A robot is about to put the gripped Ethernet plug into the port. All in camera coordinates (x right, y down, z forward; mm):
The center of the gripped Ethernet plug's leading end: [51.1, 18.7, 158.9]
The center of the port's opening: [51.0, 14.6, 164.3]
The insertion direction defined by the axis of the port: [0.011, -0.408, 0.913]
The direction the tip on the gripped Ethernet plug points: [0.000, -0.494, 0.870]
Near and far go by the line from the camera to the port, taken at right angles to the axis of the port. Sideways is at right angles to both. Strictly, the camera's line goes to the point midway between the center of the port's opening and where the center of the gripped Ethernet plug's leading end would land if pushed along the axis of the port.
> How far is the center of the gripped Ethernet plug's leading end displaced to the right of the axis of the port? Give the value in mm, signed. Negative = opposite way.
-0.7
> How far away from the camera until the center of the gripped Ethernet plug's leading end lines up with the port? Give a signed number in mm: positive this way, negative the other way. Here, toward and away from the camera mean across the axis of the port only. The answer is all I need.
-1.5
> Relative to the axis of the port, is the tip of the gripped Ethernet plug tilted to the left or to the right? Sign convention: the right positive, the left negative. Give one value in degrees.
+2
